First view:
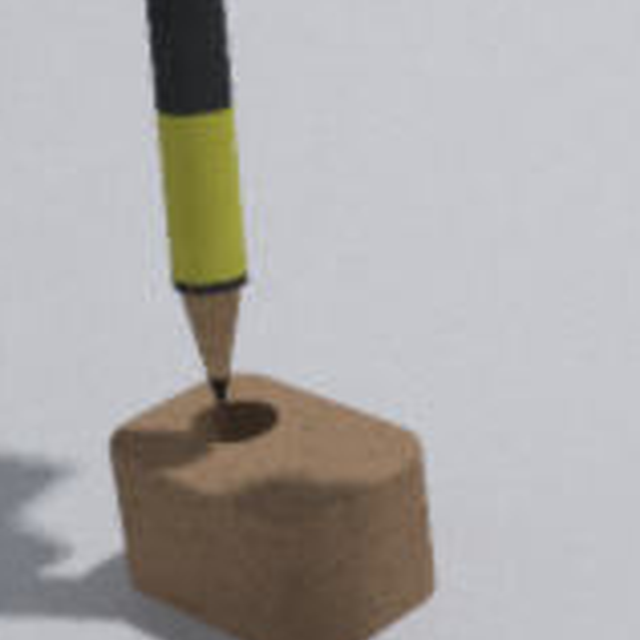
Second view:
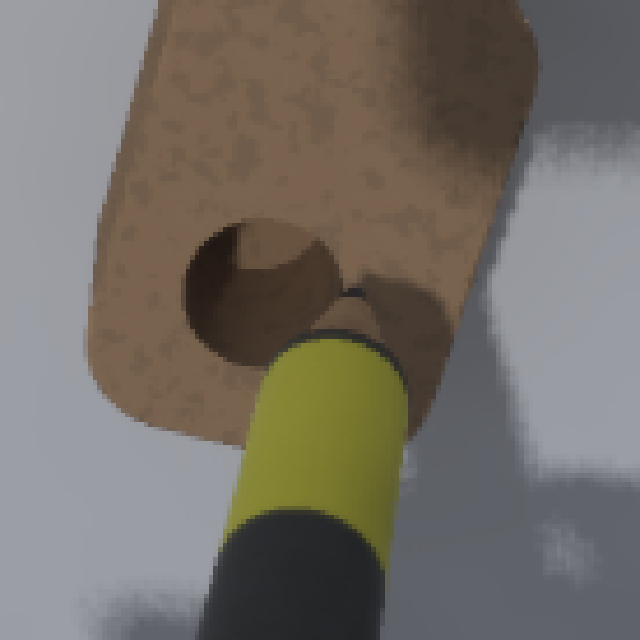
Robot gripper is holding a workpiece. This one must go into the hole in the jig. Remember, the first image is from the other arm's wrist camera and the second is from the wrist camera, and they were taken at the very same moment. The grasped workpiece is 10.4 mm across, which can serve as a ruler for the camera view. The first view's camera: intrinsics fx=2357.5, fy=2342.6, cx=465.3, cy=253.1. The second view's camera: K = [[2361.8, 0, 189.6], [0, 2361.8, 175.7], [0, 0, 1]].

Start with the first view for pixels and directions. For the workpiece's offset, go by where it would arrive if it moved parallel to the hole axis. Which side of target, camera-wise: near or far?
Near.
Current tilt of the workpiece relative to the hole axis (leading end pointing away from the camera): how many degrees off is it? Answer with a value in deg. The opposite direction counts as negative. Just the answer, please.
-8.3
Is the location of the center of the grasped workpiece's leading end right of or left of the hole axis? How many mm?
left, 1.5 mm
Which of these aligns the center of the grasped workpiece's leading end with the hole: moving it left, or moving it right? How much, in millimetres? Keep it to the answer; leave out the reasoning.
right, 1.5 mm
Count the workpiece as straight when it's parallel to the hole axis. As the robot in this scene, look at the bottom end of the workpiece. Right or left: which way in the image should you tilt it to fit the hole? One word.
right
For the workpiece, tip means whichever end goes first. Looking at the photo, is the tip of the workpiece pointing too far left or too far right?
It's pointing too far left.
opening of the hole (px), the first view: (234, 421)
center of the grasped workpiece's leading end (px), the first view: (221, 405)
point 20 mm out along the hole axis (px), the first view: (217, 295)
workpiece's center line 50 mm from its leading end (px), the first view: (189, 49)
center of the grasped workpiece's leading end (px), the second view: (355, 290)
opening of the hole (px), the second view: (262, 294)
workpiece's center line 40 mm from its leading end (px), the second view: (302, 564)
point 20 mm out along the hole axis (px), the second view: (270, 400)
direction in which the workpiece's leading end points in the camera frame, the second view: [0.14, -0.37, 0.92]
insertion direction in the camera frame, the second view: [0.00, -0.33, 0.94]
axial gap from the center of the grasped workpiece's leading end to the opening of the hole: 6.7 mm
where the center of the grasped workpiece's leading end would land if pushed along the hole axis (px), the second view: (350, 258)
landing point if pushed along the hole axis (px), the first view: (227, 447)
